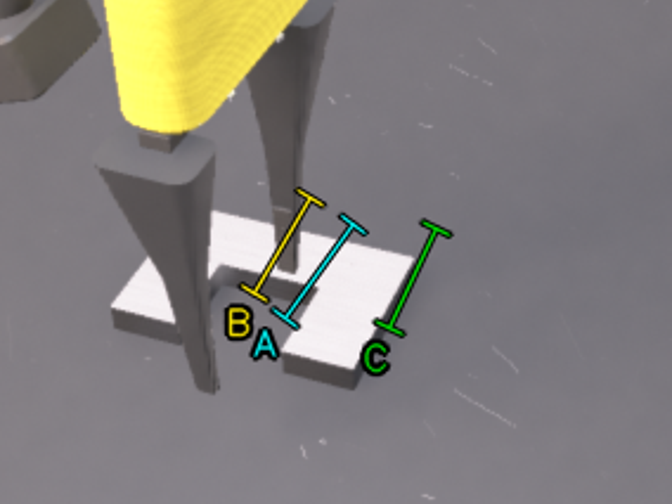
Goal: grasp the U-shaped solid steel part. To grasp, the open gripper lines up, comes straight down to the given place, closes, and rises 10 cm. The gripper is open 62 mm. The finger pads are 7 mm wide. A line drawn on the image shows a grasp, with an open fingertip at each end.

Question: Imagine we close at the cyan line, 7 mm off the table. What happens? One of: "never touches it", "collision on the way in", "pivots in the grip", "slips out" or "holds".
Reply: holds
